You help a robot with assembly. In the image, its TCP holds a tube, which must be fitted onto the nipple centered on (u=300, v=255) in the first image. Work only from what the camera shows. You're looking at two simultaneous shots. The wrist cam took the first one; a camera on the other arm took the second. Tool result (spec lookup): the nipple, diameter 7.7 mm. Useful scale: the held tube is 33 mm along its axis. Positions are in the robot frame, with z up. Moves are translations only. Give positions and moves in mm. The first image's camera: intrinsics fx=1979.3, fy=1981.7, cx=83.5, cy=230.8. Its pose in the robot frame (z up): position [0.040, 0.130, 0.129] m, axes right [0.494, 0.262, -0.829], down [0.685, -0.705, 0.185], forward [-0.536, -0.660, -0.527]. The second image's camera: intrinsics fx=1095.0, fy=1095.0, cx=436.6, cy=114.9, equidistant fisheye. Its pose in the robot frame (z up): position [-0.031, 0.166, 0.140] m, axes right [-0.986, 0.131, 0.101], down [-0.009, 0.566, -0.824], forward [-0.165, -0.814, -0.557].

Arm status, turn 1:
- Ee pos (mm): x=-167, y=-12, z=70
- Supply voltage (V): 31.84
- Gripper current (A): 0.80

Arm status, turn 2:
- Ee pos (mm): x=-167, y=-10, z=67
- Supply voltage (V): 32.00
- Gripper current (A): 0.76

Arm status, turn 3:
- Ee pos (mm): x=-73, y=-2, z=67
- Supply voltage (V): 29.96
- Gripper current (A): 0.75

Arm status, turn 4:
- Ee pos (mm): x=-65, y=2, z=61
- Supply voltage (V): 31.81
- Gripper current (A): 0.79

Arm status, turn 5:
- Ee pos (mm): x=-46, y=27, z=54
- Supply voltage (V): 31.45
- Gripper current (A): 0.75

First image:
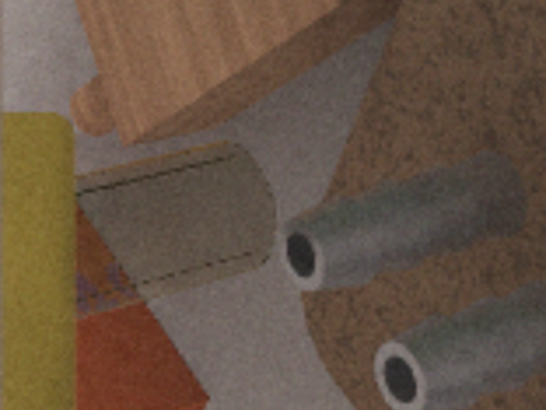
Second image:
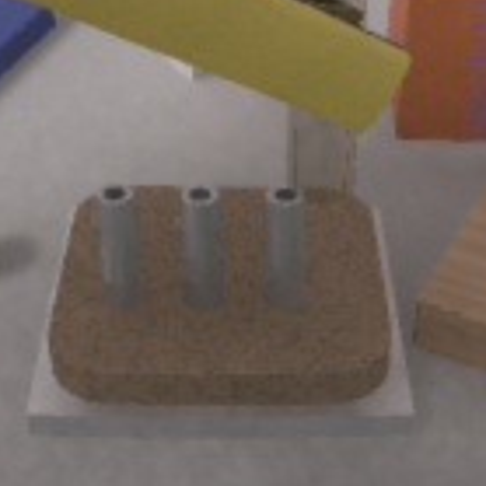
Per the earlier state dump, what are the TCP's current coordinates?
x=-46, y=27, z=54

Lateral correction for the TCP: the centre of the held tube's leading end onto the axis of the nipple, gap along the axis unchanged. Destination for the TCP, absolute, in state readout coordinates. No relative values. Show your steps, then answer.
Now at x=-46, y=27, z=54
Move by x=5, y=-1, z=0
x: -46 + 5 = -41
y: 27 - 1 = 26
z: 54 + 0 = 54
So: x=-41, y=26, z=54
